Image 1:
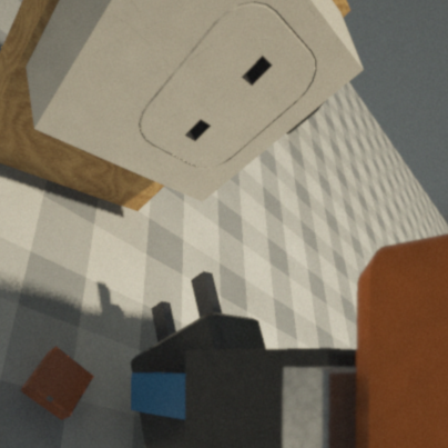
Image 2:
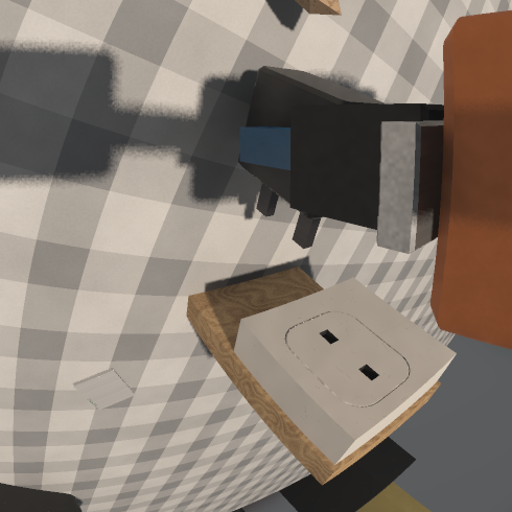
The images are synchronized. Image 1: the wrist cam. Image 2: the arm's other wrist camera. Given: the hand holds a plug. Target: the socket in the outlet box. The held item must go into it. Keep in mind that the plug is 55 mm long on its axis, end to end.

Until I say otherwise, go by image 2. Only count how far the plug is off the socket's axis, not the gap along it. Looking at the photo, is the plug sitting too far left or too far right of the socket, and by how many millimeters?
Too far left, 39 mm
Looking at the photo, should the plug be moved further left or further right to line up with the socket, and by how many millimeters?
Further right, 39 mm
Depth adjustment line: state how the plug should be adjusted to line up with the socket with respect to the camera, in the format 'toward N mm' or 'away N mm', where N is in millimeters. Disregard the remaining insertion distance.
toward 16 mm
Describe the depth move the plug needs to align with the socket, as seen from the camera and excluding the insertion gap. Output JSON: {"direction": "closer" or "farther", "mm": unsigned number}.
{"direction": "closer", "mm": 16}
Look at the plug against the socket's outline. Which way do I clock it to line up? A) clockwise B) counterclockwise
A
